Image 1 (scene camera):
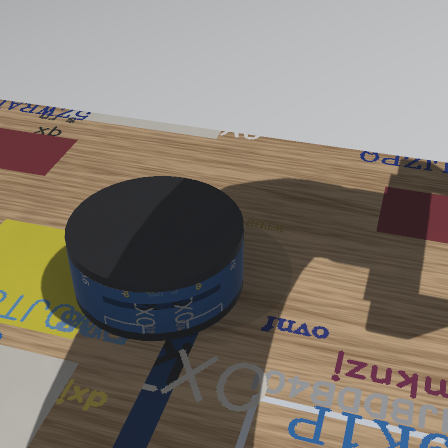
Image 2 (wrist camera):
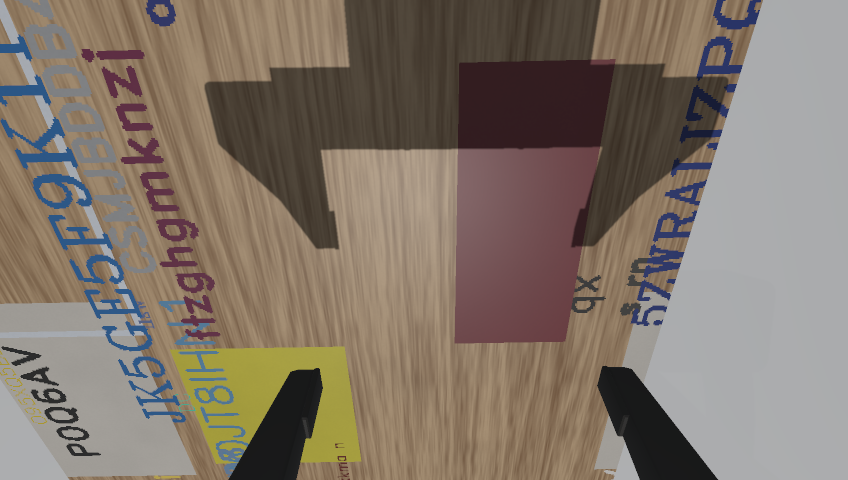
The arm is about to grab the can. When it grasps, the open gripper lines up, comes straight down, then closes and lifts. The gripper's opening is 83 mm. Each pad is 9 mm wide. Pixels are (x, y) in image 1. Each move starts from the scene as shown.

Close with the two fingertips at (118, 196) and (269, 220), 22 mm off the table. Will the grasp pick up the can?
No.

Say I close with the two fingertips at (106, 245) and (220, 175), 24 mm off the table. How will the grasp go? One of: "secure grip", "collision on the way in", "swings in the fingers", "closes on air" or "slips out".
collision on the way in

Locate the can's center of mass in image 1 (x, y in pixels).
(157, 252)
